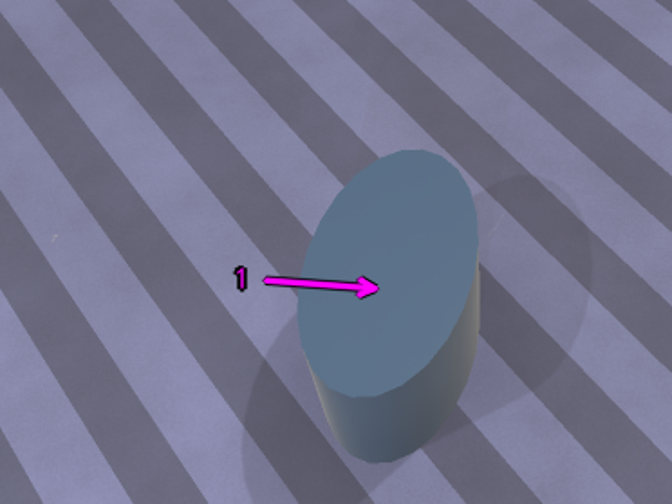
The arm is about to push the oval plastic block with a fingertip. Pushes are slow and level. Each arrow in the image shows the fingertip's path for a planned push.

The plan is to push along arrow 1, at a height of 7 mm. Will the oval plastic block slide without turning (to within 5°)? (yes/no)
no
